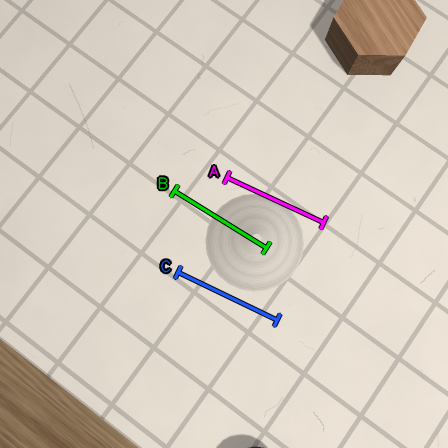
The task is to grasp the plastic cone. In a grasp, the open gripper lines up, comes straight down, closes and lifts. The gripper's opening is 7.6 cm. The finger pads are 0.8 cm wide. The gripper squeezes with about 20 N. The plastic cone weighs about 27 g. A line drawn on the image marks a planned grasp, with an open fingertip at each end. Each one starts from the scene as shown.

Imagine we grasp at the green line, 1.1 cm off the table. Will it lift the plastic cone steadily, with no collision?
No

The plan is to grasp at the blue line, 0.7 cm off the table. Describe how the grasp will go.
The fingers miss it, and close on air.
